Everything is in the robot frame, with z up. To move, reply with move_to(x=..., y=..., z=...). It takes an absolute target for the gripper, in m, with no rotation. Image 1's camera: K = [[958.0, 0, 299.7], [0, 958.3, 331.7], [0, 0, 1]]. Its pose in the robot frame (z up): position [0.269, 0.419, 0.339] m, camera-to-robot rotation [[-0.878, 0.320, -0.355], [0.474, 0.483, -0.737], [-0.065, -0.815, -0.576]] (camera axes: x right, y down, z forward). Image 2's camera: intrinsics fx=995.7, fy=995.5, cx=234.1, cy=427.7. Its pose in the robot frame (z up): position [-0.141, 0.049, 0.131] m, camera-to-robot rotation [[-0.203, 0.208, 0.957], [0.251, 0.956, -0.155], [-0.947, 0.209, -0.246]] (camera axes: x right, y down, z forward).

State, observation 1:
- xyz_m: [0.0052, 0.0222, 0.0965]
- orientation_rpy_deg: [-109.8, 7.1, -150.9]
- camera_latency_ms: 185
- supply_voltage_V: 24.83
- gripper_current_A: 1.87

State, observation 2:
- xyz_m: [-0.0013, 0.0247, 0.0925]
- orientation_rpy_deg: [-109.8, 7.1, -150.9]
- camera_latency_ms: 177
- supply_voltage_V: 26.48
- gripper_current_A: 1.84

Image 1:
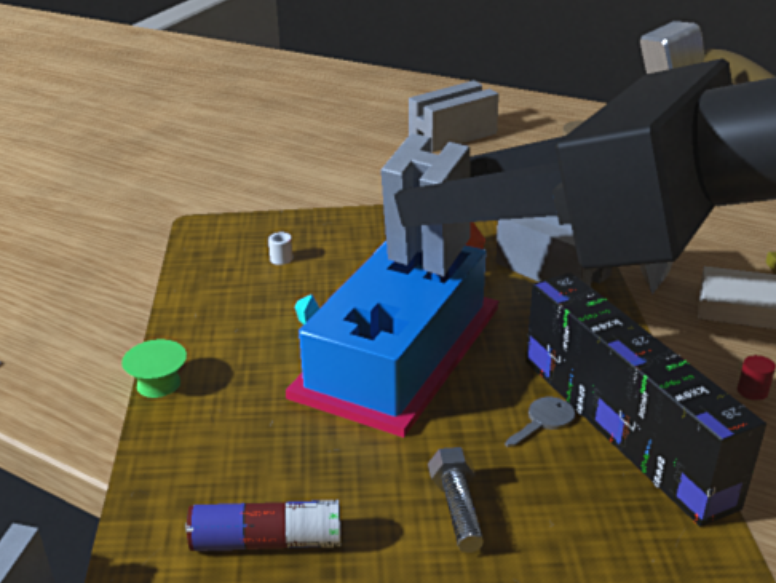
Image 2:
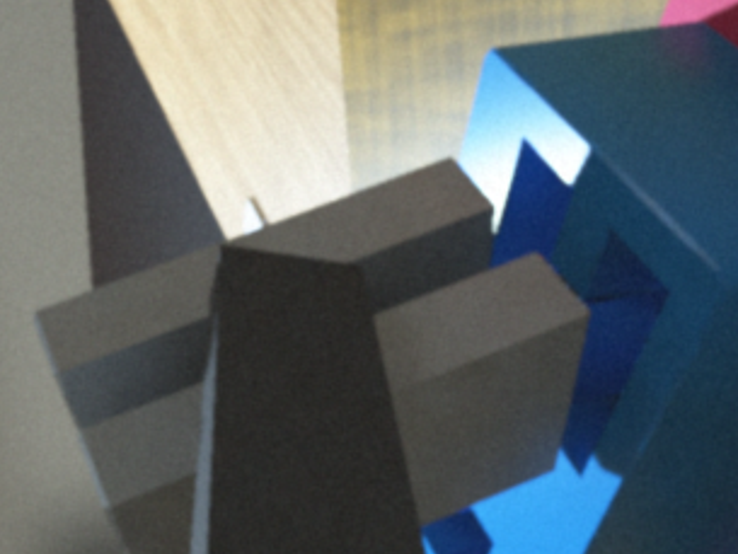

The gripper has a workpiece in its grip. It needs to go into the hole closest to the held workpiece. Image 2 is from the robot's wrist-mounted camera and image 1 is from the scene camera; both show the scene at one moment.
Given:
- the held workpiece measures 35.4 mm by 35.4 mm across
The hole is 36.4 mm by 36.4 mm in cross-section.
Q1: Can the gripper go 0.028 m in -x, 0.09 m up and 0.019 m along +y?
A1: move_to(x=-0.0293, y=0.0437, z=0.1825)
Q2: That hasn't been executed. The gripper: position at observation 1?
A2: [0.0052, 0.0222, 0.0965]
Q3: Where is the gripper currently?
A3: [-0.0013, 0.0247, 0.0925]
